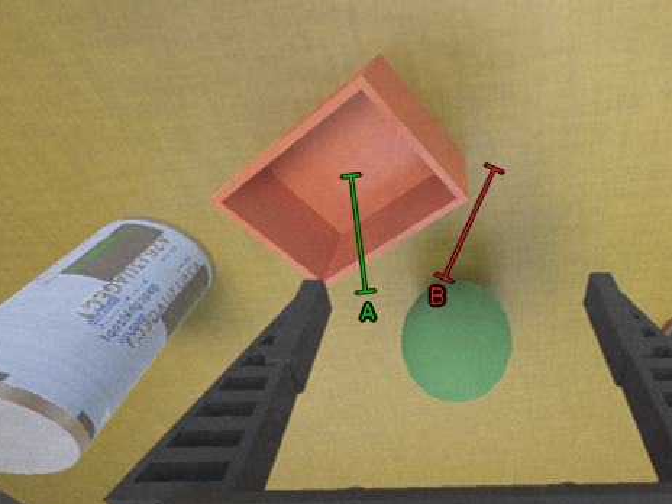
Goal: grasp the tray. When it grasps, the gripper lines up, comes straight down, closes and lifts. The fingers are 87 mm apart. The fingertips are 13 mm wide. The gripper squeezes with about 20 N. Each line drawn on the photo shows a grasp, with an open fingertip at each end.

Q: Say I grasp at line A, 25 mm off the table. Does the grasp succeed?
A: Yes.
